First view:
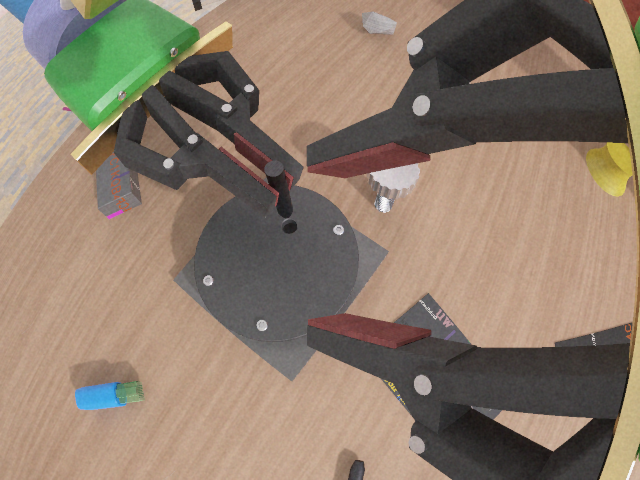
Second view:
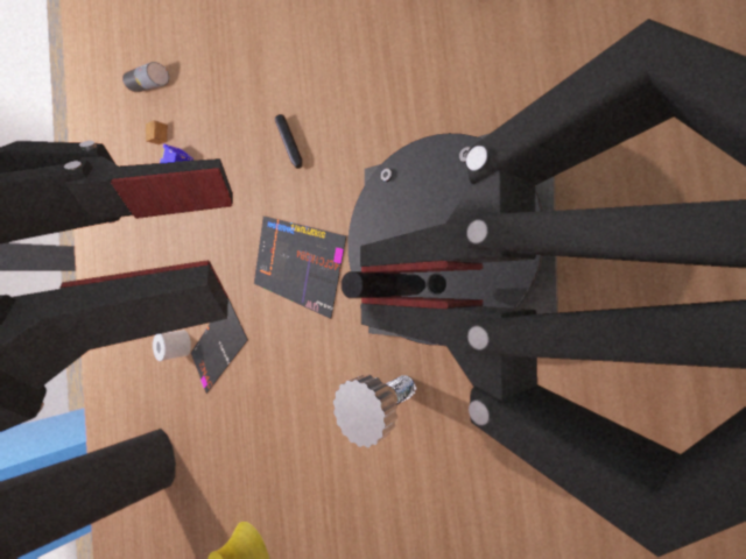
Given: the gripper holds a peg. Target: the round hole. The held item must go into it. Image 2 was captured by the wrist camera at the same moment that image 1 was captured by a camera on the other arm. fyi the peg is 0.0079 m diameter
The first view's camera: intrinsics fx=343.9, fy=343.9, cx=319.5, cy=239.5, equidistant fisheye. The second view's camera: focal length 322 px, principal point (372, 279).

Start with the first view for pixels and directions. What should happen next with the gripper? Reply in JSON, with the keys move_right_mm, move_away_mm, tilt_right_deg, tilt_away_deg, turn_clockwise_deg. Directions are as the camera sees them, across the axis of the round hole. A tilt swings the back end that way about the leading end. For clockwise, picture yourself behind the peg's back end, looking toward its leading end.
{"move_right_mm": 0.2, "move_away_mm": 0.2, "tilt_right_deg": 1, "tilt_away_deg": 1, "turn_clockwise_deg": 0}
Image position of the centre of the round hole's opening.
(289, 225)
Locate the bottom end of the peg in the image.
(286, 214)
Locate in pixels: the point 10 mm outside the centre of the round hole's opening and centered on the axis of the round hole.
(287, 217)
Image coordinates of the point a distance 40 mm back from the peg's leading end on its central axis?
(274, 171)
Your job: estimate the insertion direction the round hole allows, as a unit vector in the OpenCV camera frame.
[0.01, 0.39, 0.92]
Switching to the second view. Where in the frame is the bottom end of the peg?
(420, 284)
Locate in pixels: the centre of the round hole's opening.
(436, 284)
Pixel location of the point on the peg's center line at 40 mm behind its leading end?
(355, 285)
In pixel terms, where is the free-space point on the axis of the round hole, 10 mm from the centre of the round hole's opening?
(426, 285)
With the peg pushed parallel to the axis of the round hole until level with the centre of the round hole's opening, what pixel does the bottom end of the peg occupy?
(436, 283)
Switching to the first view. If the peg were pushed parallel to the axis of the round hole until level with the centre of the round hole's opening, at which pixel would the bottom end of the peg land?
(289, 226)
